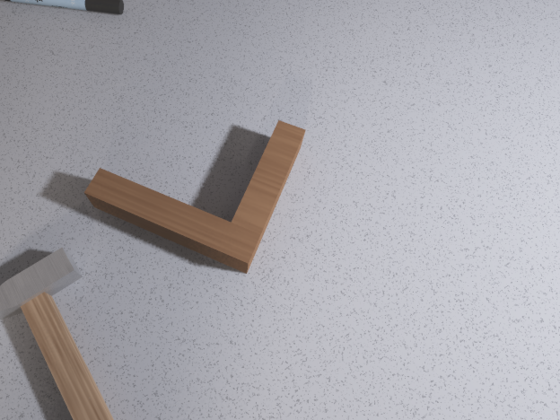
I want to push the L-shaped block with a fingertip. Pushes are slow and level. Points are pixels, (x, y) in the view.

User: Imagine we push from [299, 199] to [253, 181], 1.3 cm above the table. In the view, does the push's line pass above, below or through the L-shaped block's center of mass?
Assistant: Above it

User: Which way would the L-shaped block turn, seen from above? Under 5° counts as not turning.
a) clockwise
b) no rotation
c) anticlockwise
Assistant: c
